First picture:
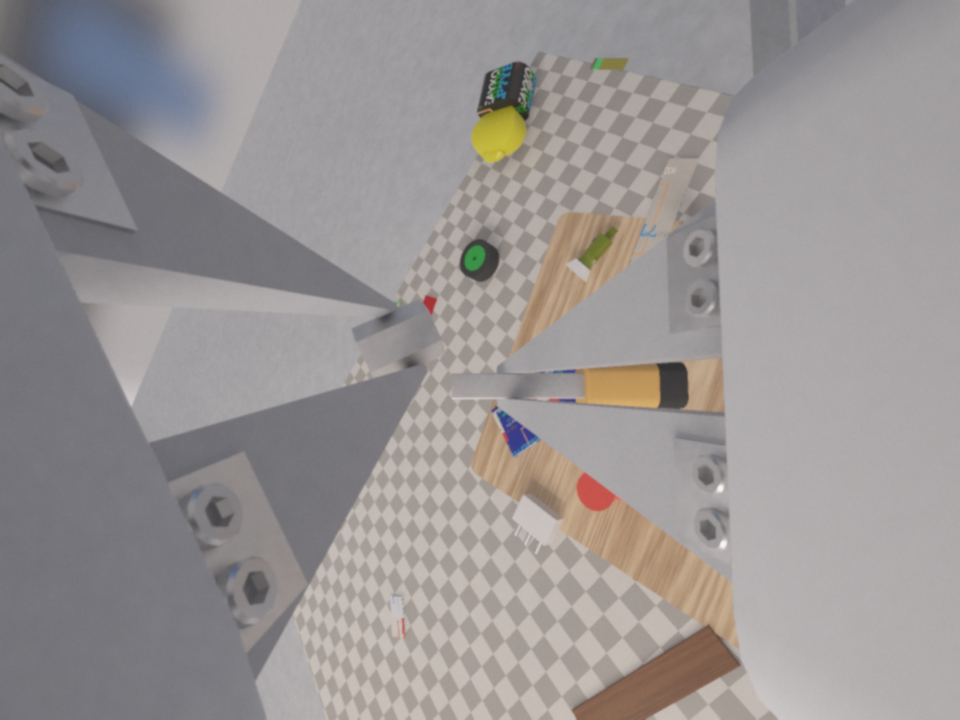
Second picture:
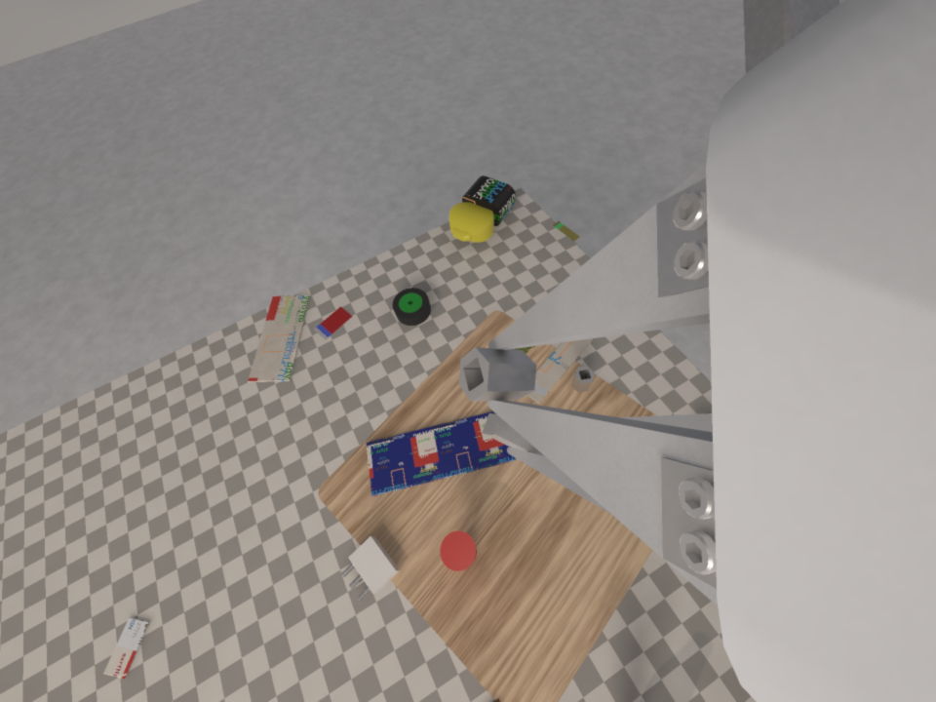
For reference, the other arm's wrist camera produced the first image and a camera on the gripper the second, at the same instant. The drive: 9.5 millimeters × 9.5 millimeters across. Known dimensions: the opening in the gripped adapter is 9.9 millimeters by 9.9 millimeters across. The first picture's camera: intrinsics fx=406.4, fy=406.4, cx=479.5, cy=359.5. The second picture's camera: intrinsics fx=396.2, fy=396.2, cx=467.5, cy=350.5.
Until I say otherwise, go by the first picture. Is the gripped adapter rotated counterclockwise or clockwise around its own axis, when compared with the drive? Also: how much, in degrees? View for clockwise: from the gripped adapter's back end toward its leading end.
Counterclockwise, 23°
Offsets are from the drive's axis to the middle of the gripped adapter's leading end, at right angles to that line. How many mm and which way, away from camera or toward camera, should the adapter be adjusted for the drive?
16 mm away from the camera.
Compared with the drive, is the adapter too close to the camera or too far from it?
Too close
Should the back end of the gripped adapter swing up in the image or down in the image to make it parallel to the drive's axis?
Up
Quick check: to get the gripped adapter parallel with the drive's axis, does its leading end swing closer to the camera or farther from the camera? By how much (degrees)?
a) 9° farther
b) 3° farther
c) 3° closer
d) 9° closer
d
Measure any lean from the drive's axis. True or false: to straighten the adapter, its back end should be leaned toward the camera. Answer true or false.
false
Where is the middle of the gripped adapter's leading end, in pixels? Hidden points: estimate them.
[432, 326]
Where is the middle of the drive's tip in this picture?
[452, 386]
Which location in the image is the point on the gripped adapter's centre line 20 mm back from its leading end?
[377, 351]
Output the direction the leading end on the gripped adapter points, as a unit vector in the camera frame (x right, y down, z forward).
[0.89, -0.42, 0.18]
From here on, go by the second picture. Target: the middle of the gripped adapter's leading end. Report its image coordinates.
[520, 375]
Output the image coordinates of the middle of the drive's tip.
[491, 423]
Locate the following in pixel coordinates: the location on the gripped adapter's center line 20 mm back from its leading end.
[482, 374]
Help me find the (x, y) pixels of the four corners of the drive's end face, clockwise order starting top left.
[489, 413], [501, 414], [493, 435], [481, 433]
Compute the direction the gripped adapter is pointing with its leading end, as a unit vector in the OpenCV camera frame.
[0.80, 0.04, 0.59]
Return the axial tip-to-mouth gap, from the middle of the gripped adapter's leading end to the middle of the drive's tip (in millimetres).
6 mm
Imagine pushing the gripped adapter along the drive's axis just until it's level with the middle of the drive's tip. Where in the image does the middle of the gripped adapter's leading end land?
[531, 381]
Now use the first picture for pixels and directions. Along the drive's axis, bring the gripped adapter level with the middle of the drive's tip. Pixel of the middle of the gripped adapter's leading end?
[450, 326]
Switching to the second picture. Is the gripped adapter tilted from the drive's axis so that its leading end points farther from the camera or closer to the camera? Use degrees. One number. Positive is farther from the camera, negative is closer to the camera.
14
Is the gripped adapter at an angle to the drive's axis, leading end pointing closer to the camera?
No
